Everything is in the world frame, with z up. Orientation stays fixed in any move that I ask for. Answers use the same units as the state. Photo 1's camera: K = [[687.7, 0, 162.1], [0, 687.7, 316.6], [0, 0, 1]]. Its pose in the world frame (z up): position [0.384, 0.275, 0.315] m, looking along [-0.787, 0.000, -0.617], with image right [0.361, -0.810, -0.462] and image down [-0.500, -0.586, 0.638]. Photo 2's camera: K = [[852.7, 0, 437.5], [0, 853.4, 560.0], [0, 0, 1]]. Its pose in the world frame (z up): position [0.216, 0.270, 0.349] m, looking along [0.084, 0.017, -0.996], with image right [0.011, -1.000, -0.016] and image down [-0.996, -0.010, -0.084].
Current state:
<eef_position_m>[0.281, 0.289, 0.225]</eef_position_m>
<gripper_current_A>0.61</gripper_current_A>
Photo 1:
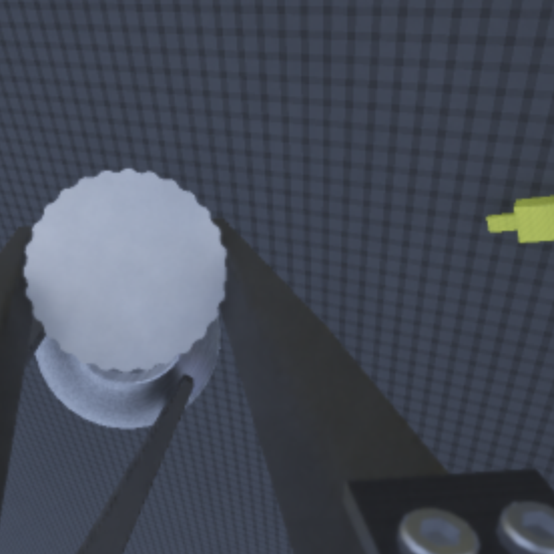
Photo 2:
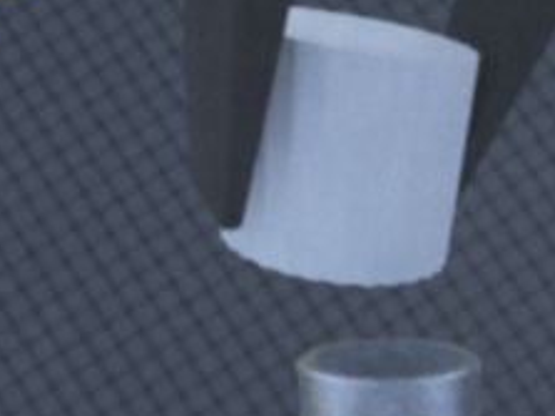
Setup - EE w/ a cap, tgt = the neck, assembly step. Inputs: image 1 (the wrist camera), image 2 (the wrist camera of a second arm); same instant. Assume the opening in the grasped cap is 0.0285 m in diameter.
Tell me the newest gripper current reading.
0.61 A
